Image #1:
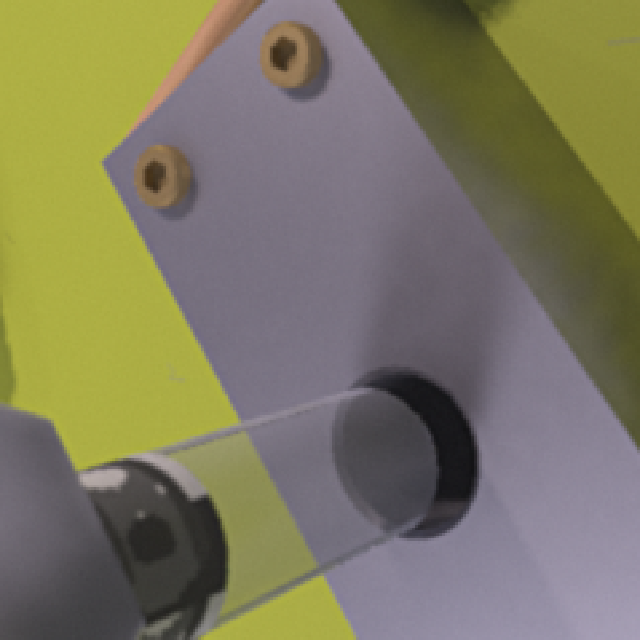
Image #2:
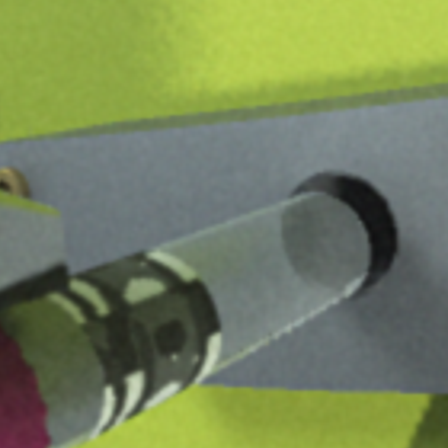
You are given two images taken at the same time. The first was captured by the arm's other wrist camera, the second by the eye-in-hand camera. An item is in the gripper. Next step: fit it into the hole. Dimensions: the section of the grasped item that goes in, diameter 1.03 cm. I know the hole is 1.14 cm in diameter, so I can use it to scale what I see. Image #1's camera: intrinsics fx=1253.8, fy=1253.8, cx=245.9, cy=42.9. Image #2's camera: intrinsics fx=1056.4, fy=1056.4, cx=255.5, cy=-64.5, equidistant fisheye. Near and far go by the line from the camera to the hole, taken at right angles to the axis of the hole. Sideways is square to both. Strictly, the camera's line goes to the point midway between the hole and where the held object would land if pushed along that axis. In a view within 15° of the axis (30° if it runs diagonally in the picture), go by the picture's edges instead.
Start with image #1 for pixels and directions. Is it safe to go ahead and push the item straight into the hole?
Yes. It's lined up and straight, so guide it straight in.
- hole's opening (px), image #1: [403, 452]
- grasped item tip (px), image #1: [379, 459]
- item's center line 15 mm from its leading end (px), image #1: [260, 506]
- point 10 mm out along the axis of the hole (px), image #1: [332, 481]
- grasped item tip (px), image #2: [323, 245]
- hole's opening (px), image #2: [339, 235]
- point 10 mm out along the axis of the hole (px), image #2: [286, 260]
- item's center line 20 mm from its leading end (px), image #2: [200, 302]
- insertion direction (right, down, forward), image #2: [0.52, 0.03, 0.86]
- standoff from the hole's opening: 3.6 mm
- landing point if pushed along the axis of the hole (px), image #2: [340, 237]
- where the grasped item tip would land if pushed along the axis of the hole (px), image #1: [403, 449]
